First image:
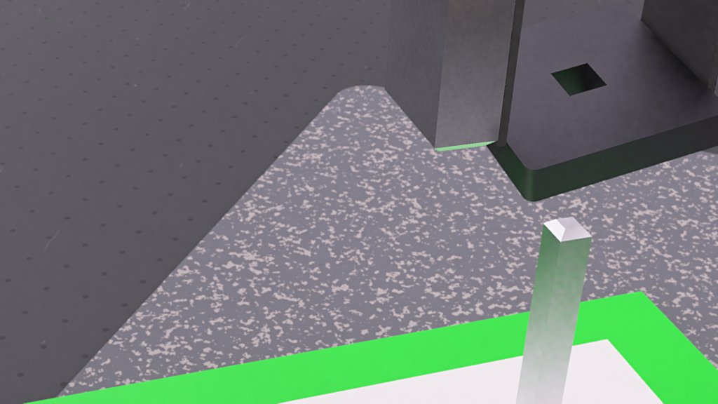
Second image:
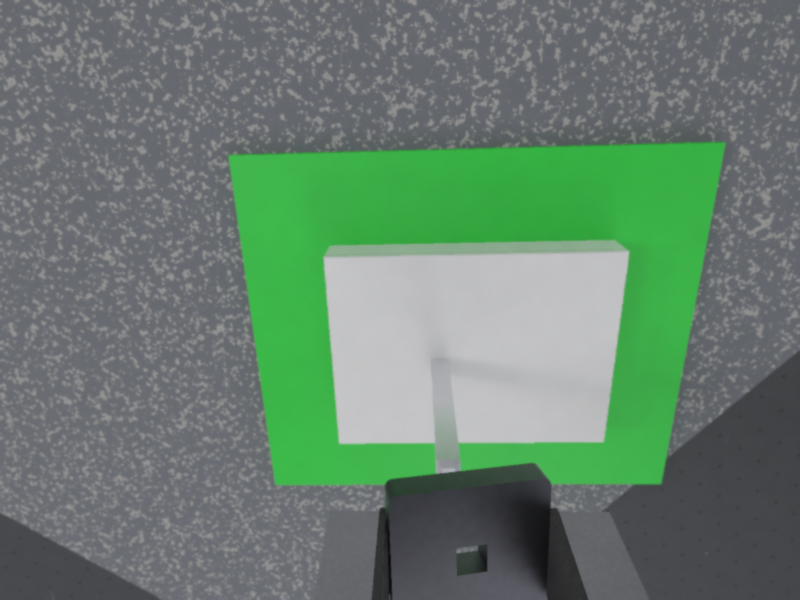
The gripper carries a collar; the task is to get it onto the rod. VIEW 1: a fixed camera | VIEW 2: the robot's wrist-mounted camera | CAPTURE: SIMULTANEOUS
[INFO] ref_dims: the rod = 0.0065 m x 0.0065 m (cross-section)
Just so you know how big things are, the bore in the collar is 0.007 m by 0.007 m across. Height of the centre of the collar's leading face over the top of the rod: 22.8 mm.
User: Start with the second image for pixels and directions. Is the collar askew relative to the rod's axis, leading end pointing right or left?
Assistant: left
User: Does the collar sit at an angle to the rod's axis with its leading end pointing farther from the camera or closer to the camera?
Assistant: farther
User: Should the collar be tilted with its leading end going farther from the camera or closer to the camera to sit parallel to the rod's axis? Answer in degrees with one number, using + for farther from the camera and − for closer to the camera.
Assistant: -7.9
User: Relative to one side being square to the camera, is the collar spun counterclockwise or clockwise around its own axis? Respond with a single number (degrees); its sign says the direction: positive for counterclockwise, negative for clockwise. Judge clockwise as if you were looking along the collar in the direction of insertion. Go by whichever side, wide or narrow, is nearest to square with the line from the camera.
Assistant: -19.2
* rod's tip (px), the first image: [568, 222]
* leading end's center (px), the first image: [576, 112]
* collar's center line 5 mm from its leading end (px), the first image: [577, 89]
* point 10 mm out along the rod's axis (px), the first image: [576, 175]
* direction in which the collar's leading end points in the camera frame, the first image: [0.08, 0.74, 0.67]
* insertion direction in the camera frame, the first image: [-0.05, 0.86, 0.51]
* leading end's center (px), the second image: [463, 539]
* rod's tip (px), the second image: [448, 473]
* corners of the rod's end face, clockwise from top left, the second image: [442, 468], [455, 468], [455, 478], [442, 478]
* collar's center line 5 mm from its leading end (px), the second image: [469, 553]
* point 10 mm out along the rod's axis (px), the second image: [450, 499]
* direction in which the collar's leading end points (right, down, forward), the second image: [-0.15, -0.21, 0.96]
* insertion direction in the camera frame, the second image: [0.03, -0.37, 0.93]
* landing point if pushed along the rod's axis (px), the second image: [456, 473]
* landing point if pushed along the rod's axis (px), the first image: [558, 223]
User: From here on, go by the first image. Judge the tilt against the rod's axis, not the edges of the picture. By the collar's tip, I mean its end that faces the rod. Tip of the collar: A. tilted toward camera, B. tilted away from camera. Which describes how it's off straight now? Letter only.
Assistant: B
